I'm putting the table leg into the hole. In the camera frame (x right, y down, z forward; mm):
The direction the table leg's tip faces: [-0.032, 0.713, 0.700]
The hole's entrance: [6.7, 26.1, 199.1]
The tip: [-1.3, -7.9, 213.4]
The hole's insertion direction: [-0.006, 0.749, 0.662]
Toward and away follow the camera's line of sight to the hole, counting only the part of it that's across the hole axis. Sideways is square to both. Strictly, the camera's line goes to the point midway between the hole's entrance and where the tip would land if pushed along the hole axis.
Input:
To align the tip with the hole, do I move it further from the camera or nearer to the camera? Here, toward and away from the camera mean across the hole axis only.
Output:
nearer
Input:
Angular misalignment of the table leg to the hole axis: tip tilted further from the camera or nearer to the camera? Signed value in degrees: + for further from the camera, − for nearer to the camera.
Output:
3
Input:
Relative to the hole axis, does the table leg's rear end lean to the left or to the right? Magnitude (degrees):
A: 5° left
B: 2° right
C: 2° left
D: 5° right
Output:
B
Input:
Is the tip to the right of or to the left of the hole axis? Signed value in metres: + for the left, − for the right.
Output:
0.0089
